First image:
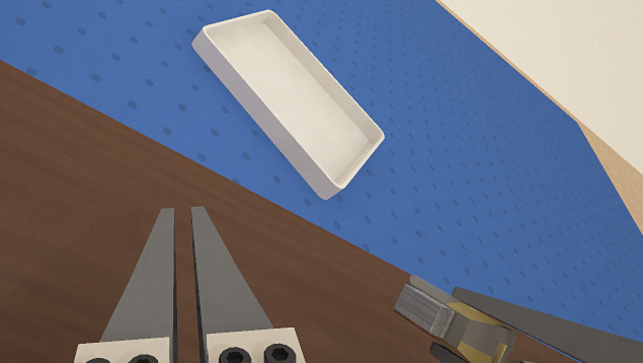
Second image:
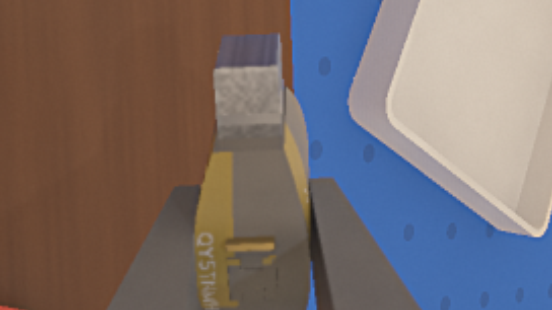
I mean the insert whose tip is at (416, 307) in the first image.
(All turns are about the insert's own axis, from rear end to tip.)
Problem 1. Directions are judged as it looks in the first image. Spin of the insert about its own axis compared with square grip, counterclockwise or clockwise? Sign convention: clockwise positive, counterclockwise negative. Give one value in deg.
4
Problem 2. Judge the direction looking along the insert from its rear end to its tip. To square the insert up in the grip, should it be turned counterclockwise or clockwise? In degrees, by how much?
clockwise, 4 deg
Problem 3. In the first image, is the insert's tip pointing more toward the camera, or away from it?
toward
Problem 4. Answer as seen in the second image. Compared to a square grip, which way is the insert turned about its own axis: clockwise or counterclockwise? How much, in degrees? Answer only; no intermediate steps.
clockwise, 4 deg
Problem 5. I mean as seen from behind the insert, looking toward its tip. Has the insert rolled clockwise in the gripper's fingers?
no
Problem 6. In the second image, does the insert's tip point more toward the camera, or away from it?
toward
